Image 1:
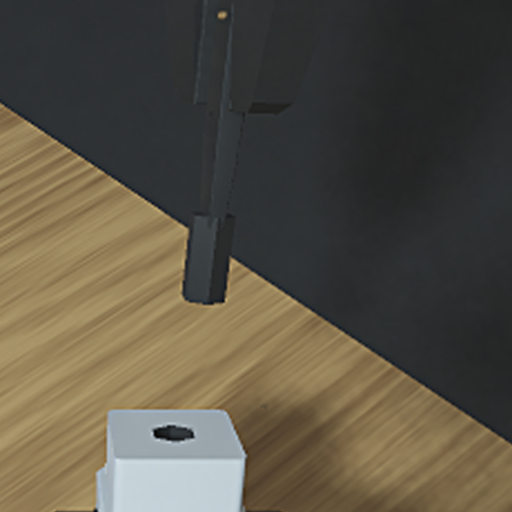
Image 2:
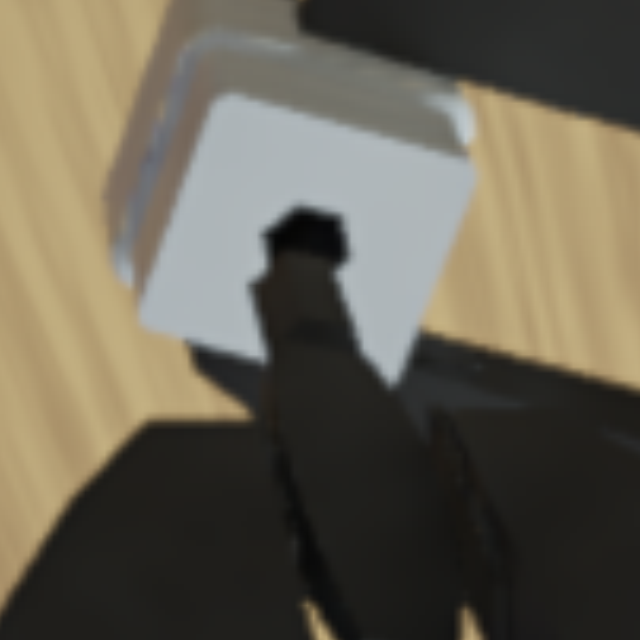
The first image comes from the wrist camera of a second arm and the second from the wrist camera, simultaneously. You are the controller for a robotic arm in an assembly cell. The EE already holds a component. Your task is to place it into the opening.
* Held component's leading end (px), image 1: (202, 299)
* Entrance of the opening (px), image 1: (173, 433)
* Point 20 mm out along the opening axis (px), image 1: (181, 307)
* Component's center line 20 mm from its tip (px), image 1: (219, 160)
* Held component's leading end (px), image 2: (296, 294)
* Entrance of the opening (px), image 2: (306, 246)
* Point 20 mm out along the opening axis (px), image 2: (339, 361)
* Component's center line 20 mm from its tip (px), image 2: (331, 410)
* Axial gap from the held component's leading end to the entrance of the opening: 19.9 mm
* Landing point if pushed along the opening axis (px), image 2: (266, 184)
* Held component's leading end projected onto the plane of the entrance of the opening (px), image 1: (194, 422)

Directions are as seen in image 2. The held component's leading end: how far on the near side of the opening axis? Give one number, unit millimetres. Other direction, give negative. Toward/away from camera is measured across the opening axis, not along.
+5.7

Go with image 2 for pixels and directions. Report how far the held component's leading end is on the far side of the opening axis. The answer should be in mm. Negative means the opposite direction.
-5.7

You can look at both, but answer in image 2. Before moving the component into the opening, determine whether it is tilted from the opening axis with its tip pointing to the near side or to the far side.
Far side

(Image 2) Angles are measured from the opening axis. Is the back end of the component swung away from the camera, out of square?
No
